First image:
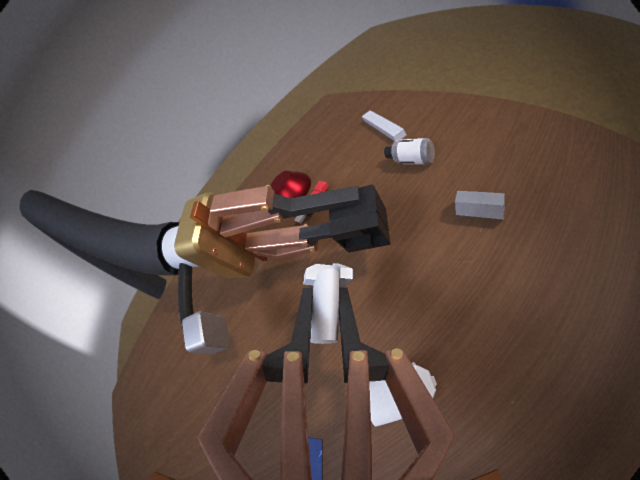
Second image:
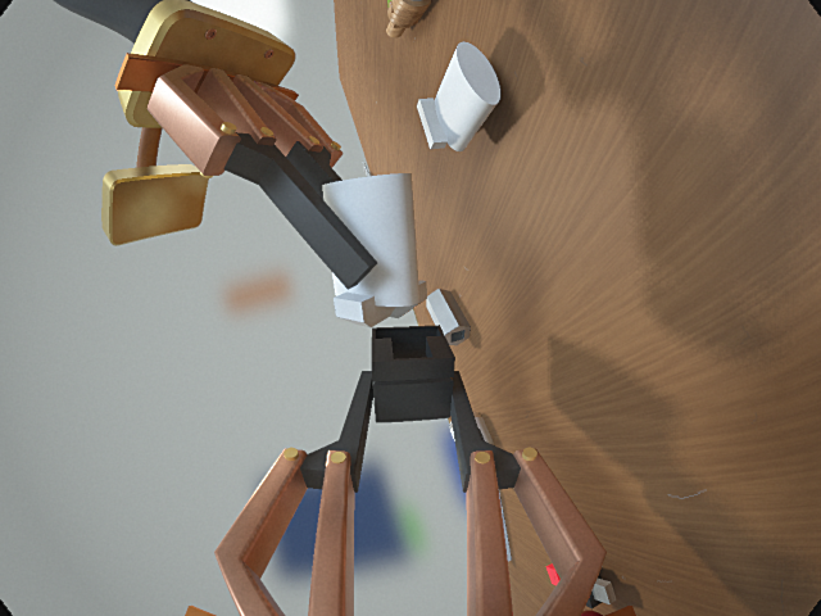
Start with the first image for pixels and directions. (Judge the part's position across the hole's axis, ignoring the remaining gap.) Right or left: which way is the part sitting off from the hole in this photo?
left
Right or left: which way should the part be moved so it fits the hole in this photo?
right
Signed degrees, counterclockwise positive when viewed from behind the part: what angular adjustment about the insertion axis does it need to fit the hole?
+38
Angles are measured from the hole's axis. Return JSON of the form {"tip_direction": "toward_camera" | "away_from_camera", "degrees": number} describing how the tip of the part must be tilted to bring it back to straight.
{"tip_direction": "toward_camera", "degrees": 3}
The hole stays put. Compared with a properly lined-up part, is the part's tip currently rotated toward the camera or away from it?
The tip is rotated 3° away from the camera.
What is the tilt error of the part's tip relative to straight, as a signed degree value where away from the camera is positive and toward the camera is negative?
+3°
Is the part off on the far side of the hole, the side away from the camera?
No
